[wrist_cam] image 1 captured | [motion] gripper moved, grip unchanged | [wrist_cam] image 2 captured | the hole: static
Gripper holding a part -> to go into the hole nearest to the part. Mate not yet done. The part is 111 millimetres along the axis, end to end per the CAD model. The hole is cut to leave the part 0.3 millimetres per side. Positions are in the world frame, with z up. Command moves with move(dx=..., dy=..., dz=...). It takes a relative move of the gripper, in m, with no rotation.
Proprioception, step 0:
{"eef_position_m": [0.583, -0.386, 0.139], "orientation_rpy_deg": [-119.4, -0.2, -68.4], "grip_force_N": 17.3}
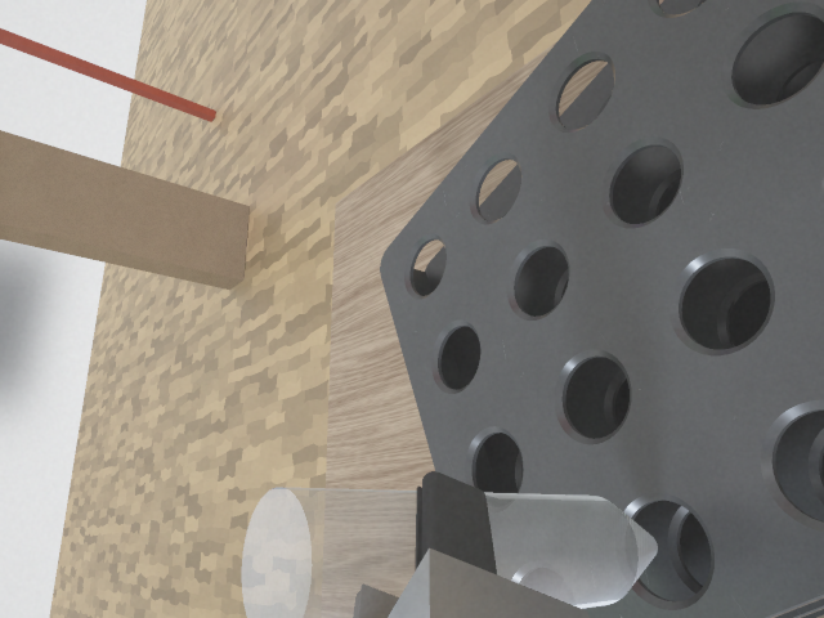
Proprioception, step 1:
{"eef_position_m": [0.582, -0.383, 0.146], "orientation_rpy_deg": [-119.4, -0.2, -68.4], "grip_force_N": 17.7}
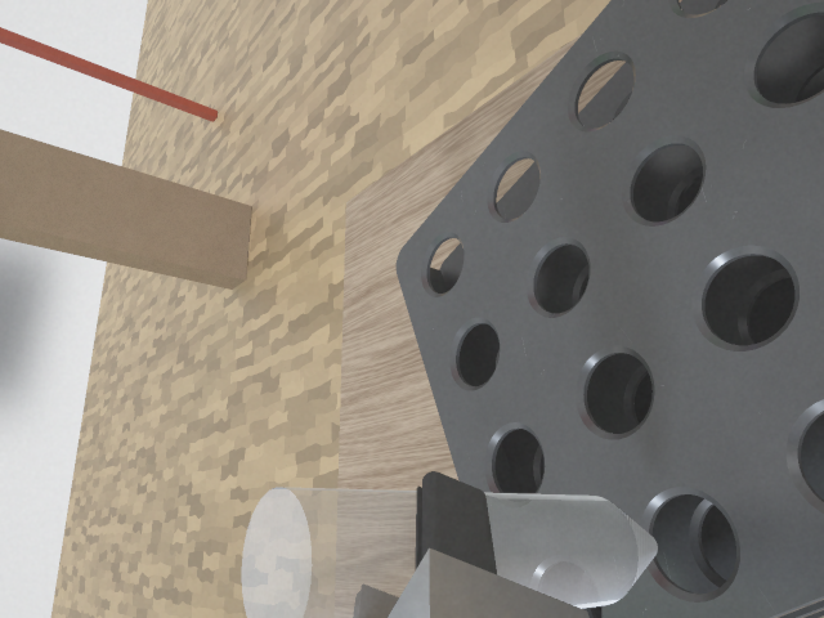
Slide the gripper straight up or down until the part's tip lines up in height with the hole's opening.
move(dx=0.000, dy=0.000, dz=-0.015)
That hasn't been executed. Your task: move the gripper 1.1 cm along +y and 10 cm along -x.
move(dx=-0.100, dy=0.011, dz=0.000)
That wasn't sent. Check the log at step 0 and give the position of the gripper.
[0.583, -0.386, 0.139]
